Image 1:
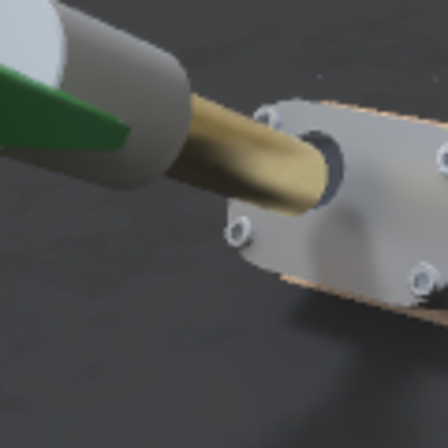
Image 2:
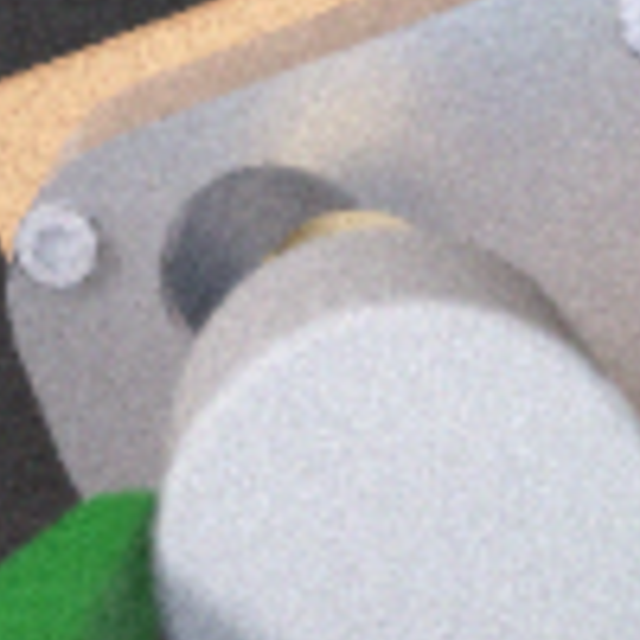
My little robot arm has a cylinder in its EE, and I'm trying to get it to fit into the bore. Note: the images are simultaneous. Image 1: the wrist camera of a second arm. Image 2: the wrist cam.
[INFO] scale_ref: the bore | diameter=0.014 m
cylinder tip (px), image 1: (294, 179)
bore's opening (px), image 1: (311, 171)
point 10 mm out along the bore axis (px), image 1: (276, 162)
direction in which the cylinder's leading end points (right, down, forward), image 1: [0.44, 0.16, 0.89]
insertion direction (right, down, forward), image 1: [0.51, 0.11, 0.86]
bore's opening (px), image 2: (271, 275)
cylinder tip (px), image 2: (356, 314)
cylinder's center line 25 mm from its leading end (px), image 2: (373, 382)
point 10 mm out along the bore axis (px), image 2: (267, 309)
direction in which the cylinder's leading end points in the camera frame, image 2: [0.00, -0.07, 1.00]
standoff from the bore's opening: 11 mm
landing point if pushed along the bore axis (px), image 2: (355, 278)
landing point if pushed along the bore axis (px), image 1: (330, 188)

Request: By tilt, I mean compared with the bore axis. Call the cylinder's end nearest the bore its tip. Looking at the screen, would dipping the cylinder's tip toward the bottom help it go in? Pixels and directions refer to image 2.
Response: No

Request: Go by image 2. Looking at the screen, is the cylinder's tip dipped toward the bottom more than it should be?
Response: Yes

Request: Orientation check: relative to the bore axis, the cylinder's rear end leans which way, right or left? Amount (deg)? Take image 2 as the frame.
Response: 2° right

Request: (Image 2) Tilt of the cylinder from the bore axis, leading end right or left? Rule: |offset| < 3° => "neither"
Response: neither

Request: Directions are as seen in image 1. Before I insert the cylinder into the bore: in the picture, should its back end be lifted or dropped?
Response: Dropped

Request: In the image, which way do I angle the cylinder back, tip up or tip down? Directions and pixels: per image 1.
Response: Tip up

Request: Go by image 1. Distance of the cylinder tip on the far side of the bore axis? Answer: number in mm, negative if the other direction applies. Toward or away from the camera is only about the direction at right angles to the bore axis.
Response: -5

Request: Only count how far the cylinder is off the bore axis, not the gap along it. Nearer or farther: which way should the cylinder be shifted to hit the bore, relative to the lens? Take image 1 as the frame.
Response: Farther
